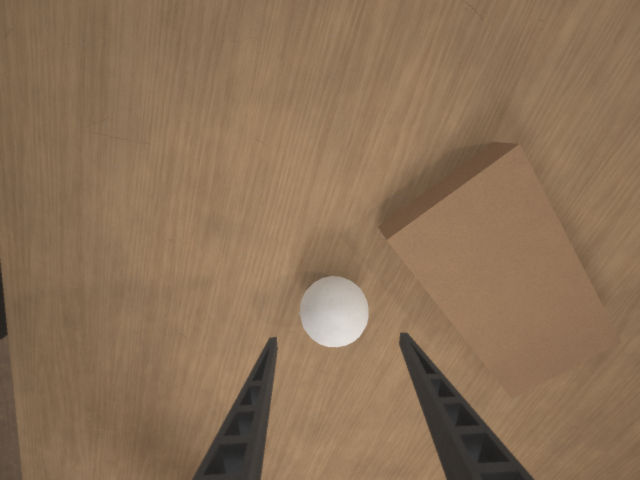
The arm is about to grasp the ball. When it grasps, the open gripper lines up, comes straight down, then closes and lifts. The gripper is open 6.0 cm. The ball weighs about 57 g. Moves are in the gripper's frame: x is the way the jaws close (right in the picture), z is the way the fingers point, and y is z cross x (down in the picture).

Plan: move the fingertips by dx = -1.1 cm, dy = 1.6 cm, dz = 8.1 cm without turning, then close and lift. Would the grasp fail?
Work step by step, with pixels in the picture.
Open fingertips: [277, 286] and [354, 283]
Their height above the table: 3.3 cm
Way in: clear.
The fingers overlap it by 0.8 cm from their tips.
They only catch its edge, so the first finger pushes it aside.
Answer: Yes.
